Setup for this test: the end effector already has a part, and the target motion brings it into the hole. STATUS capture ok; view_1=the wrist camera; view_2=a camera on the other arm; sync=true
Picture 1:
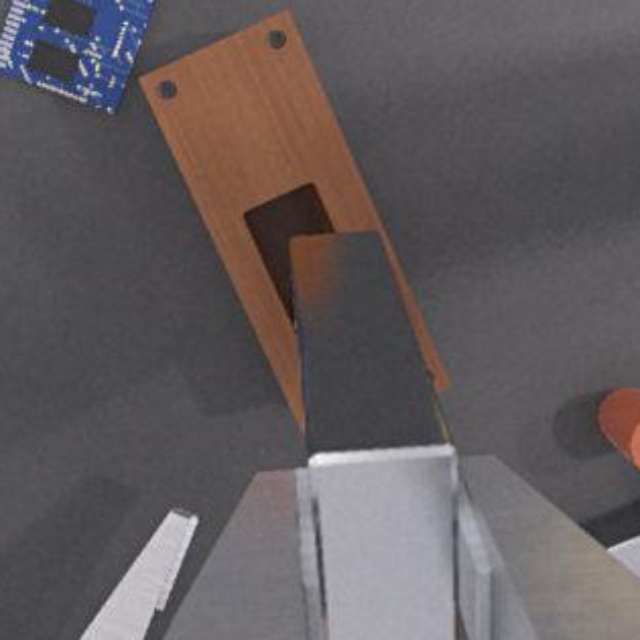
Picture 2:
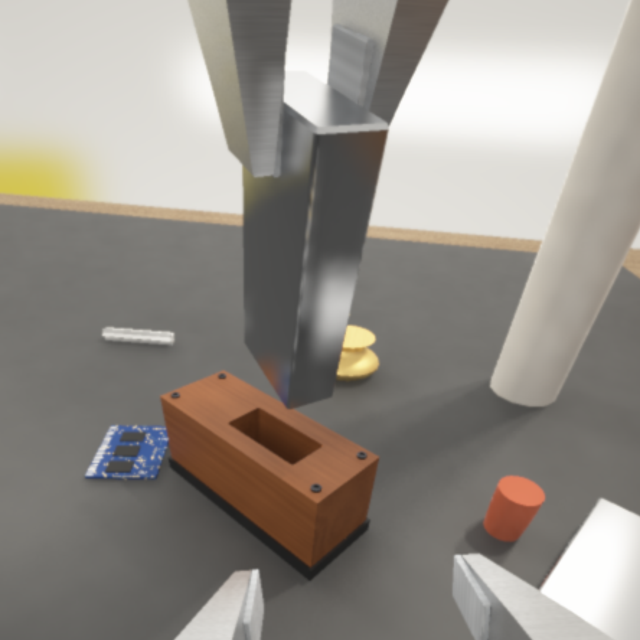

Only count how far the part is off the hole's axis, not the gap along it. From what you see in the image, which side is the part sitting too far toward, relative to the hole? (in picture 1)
The right
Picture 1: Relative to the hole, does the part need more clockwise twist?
No.
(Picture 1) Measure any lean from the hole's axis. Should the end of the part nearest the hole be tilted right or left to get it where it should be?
left
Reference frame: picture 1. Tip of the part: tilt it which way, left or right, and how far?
2° to the left
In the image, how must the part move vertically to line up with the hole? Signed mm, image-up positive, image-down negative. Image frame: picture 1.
+5.4 mm
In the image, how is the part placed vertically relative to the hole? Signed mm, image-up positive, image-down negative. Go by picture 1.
-5.4 mm
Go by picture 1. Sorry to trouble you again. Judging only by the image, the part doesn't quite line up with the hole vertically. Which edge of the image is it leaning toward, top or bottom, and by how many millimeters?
Bottom, 5.4 mm
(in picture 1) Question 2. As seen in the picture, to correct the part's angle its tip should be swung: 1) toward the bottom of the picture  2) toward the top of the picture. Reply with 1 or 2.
1
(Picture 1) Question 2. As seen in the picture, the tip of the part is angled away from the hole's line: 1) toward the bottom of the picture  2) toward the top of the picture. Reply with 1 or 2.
2
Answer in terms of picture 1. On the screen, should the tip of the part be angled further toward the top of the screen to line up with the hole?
No
